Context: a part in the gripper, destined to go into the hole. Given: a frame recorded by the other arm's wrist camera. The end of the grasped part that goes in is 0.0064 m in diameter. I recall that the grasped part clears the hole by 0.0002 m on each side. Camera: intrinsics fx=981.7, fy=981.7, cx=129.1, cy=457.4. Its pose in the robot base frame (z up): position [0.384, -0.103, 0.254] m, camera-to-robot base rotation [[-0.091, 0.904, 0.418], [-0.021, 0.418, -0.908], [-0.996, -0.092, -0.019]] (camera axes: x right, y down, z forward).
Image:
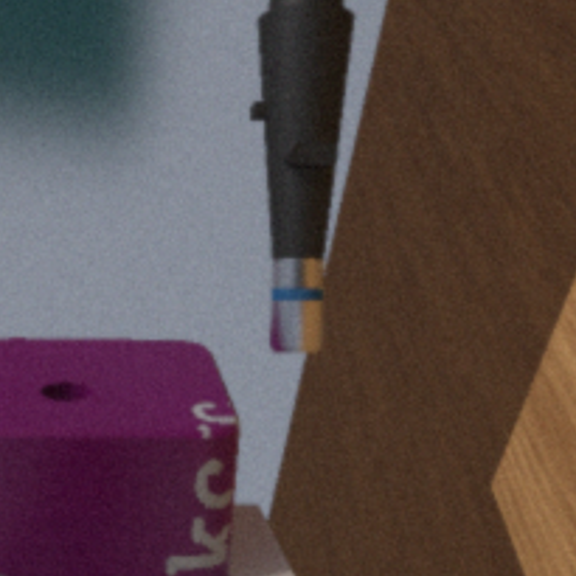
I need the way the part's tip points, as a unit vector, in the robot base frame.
[0.95, 0.31, -0.08]

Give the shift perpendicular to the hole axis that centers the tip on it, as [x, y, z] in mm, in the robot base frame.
[1.7, 1.7, 28.3]

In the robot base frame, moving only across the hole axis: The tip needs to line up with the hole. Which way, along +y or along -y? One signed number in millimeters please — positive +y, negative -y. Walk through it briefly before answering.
Move right ≈ -28.2 mm, along [-0.06, 0.04, -1.00]
Move farther from the camera ≈ -3.0 mm, along [0.01, -1.00, -0.05]
y: -28.2 × 0.04 + -3.0 × -1.0 = 1.9 mm
Answer: 1.9

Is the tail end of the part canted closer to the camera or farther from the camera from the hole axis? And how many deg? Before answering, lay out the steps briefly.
If it were straight, the part would be seen about 73° from end-on
It's seen about 89° from end-on
Its tail end leans 89 - 73 = 16° farther from the camera, so its tip points closer to the camera
Answer: Farther, 16°

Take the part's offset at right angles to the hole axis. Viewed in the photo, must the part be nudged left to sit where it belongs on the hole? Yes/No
Yes

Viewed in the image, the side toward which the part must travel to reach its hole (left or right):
Left

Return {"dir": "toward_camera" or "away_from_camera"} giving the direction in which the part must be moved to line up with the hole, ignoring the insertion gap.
{"dir": "toward_camera"}

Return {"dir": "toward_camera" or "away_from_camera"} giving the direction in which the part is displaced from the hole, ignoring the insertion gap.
{"dir": "away_from_camera"}

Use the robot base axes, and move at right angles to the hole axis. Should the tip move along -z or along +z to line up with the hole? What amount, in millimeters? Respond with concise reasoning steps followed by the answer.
Move right ≈ -28.2 mm, along [-0.06, 0.04, -1.00]
Move farther from the camera ≈ -3.0 mm, along [0.01, -1.00, -0.05]
z: -28.2 × -1.0 + -3.0 × -0.05 = 28.4 mm
Answer: +z, 28.4 mm

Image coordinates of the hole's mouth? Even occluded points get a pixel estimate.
(67, 391)

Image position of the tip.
(295, 352)

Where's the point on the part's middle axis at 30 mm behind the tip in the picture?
(303, 103)

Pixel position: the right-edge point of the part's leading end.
(317, 352)

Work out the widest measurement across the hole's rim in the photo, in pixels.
53 px

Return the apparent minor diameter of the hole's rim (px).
18 px

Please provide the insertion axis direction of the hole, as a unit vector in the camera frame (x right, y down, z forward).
[-0.03, 0.91, 0.41]

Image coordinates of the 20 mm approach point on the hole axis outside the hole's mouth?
(68, 231)

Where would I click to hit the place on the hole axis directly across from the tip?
(67, 348)

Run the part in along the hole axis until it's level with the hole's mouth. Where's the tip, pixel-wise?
(290, 394)
